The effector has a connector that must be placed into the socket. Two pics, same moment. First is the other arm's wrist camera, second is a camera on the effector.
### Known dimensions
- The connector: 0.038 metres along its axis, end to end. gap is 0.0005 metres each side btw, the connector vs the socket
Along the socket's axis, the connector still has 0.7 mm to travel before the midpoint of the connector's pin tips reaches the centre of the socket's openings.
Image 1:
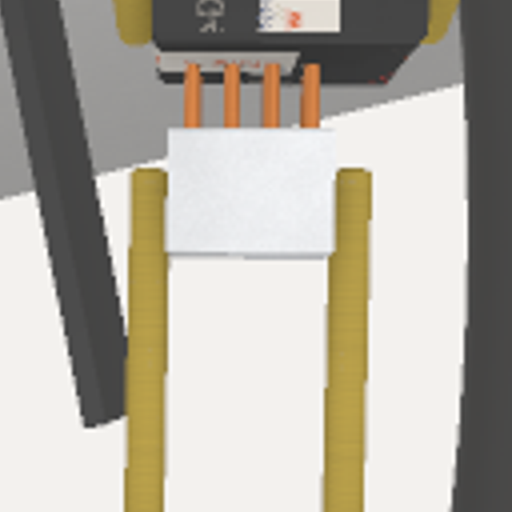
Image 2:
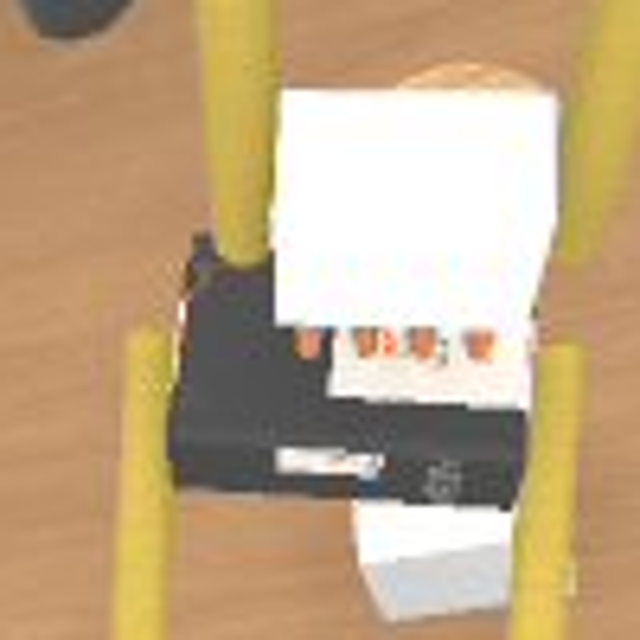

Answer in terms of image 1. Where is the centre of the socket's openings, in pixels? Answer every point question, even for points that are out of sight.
[251, 72]

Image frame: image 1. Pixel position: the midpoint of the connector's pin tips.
[252, 72]

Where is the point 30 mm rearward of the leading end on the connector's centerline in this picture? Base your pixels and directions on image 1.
[248, 218]

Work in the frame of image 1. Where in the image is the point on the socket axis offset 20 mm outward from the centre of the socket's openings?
[249, 168]

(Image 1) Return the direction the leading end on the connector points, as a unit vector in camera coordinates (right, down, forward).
[0.02, -1.00, -0.03]

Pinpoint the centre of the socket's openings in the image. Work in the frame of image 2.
[395, 307]

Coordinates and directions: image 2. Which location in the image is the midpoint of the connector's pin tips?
[394, 325]

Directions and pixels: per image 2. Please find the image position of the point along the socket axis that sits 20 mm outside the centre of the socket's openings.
[405, 222]

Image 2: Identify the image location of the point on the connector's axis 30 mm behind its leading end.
[410, 193]

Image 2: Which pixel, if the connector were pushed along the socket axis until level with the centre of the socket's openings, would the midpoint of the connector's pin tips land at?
[394, 328]

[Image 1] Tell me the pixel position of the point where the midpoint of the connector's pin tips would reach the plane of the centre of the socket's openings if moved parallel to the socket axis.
[252, 68]

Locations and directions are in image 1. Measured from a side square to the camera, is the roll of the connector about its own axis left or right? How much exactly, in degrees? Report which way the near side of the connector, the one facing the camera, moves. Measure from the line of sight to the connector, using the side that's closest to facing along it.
Right, 1°

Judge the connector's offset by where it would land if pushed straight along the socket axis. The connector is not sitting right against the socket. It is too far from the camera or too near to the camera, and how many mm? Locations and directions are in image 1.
Too near to the camera, by 3.5 mm.

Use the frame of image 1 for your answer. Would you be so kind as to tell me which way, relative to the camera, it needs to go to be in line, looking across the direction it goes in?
Away from the camera
